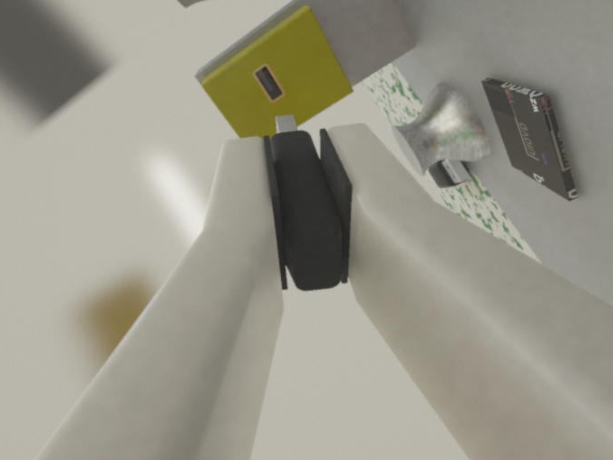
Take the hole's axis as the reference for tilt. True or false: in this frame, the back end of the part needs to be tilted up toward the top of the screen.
True
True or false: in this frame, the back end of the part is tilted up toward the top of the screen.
False
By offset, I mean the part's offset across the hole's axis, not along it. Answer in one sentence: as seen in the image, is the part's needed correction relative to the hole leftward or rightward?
Its needed correction is leftward.
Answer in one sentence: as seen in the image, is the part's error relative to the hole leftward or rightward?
Its error is rightward.
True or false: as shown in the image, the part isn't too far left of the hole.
True
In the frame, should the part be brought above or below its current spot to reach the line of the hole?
Above
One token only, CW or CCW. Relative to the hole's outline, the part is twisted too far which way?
CW
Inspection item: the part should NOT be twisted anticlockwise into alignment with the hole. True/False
False
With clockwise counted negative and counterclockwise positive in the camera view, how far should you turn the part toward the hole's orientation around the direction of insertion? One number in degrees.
+27°
